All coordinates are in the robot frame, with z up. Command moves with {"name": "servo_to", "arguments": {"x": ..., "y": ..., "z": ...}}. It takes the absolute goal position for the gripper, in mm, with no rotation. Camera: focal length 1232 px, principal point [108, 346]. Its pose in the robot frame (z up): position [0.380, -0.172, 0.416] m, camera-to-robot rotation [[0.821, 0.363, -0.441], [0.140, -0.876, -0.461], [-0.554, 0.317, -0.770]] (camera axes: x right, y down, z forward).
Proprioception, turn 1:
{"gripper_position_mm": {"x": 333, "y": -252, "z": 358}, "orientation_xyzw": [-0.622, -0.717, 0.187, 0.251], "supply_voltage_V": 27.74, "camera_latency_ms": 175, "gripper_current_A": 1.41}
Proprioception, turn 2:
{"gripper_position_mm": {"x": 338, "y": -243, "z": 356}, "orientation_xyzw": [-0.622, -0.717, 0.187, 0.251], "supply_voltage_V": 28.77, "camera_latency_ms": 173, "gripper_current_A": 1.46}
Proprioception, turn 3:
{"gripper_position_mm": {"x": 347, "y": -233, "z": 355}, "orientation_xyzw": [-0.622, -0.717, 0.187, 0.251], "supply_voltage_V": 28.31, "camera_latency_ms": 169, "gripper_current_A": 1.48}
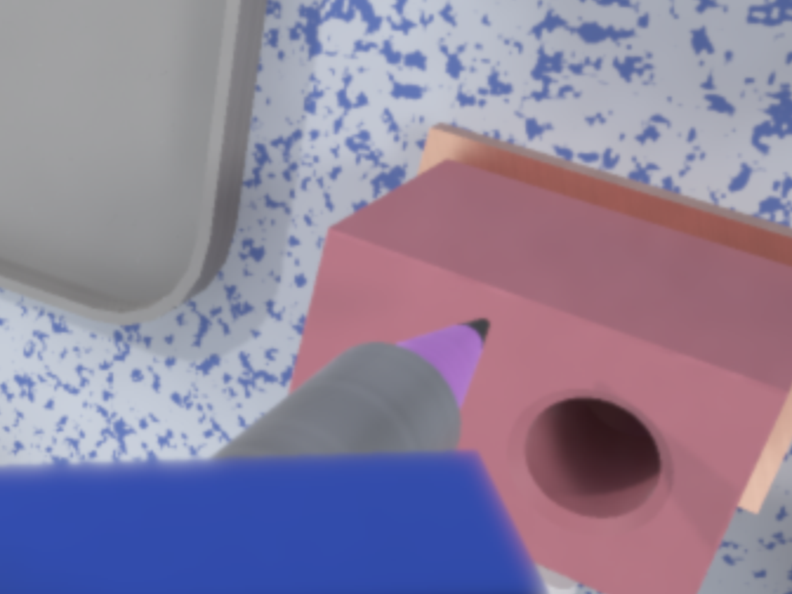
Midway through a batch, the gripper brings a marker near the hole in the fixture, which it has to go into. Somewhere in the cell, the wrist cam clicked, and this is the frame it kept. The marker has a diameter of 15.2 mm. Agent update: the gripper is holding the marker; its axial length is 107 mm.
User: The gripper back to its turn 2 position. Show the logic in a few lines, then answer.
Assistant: Now at {"x": 347, "y": -233, "z": 355}
Move by {"x": -9, "y": -10, "z": 1}
x: 347 - 9 = 338
y: -233 - 10 = -243
z: 355 + 1 = 356
=> {"name": "servo_to", "arguments": {"x": 338, "y": -243, "z": 356}}
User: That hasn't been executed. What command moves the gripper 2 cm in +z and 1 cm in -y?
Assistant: {"name": "servo_to", "arguments": {"x": 347, "y": -243, "z": 375}}
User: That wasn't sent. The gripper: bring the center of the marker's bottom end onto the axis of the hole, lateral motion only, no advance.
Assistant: {"name": "servo_to", "arguments": {"x": 362, "y": -250, "z": 355}}
